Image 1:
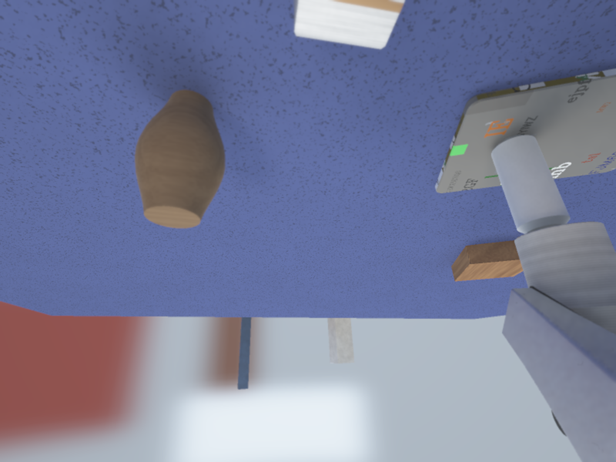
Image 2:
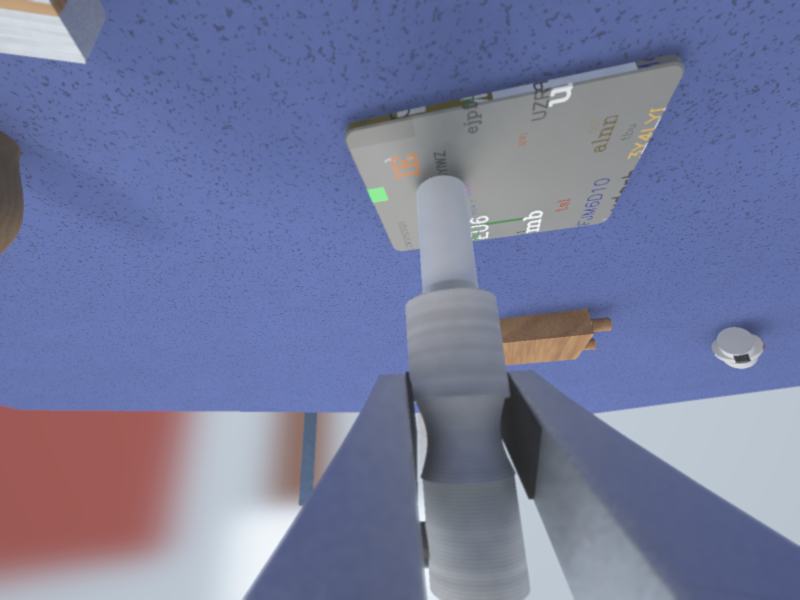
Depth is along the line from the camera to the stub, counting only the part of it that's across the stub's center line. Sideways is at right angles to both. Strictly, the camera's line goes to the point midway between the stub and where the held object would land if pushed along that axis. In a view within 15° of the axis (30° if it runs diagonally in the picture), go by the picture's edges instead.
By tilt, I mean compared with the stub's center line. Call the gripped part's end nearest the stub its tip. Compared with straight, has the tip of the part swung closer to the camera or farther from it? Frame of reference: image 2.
closer

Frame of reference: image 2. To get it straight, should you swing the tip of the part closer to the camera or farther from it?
farther

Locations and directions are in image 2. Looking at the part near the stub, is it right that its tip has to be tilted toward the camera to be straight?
No

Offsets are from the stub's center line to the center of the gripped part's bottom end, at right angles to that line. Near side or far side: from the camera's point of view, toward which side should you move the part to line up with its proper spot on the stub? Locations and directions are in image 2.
Far side

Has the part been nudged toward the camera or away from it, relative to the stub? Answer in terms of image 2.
Toward it
